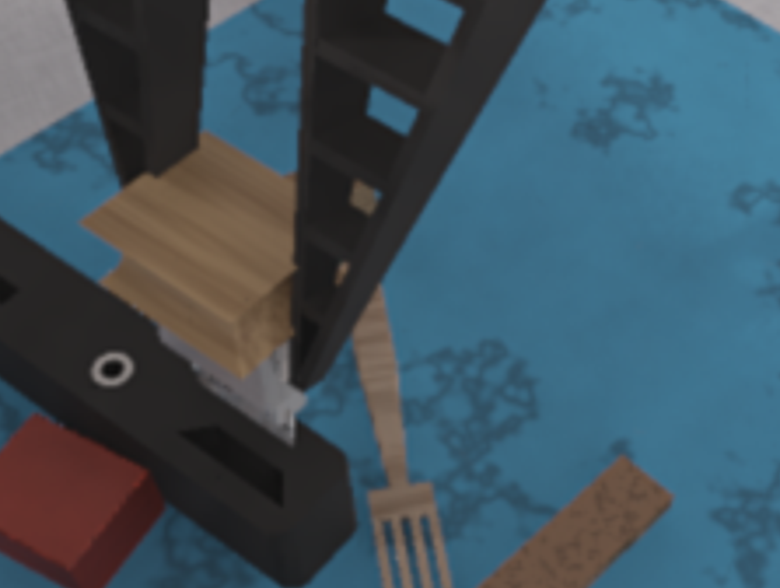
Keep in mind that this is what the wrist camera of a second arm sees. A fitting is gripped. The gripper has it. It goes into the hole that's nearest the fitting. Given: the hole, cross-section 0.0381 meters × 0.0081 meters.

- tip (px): (253, 407)
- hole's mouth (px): (238, 458)
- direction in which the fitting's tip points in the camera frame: [-0.04, 0.53, 0.85]
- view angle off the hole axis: 33.2 degrees
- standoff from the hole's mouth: 9 mm
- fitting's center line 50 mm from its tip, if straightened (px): (218, 278)
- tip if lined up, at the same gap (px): (233, 440)
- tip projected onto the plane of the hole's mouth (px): (258, 425)
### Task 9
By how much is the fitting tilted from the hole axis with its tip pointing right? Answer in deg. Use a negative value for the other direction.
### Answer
-2.7
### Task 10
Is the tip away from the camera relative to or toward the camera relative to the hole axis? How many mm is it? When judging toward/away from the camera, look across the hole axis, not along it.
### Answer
away, 8 mm
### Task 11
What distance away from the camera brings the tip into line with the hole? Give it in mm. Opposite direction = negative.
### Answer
-8
